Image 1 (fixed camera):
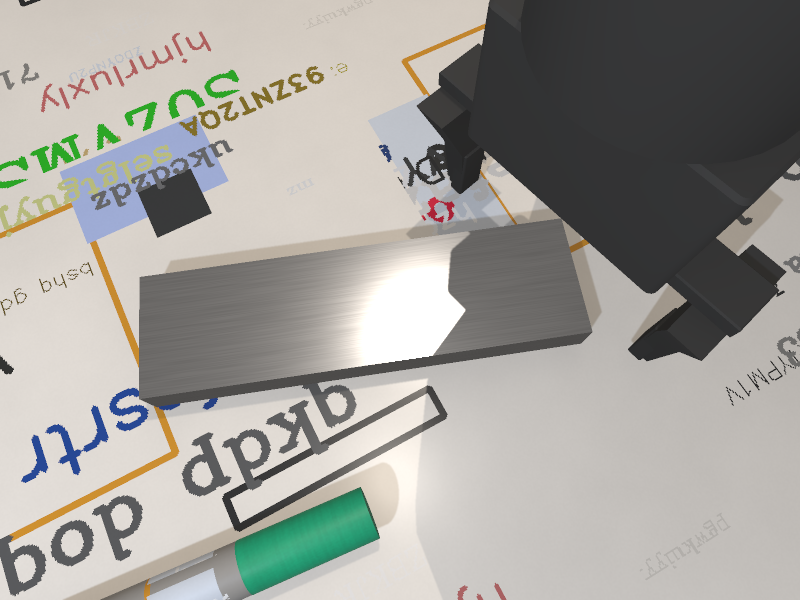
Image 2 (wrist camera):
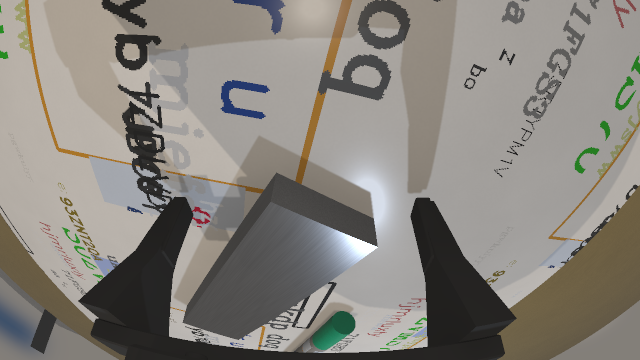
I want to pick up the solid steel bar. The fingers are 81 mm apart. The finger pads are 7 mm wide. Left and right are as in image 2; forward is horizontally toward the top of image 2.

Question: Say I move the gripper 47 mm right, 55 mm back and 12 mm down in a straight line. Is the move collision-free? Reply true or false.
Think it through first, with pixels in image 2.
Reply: Path of the gripper's tip: (297, 207) to (395, 262)
Height above the table: 6 mm to -6 mm
After 21 mm, a finger hits the solid steel bar at (229, 257).
Answer: false
